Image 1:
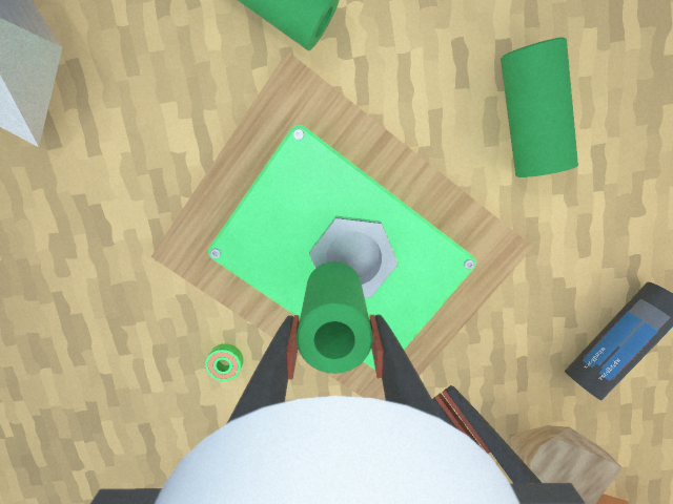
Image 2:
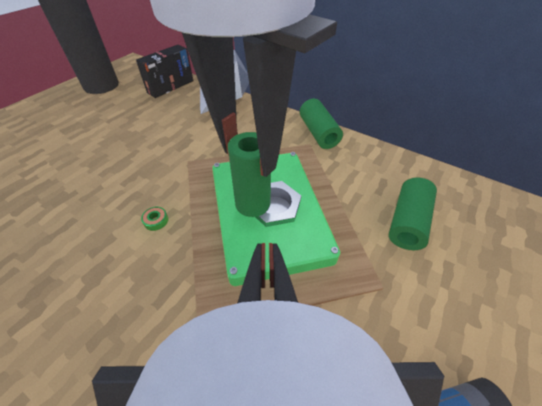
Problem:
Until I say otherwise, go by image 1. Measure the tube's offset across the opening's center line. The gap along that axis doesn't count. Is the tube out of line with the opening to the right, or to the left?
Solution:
left
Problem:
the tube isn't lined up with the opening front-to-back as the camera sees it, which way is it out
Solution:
back, away from the camera
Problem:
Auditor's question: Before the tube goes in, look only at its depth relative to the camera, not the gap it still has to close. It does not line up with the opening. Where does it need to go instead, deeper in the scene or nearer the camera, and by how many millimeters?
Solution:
Nearer the camera, 16.1 mm
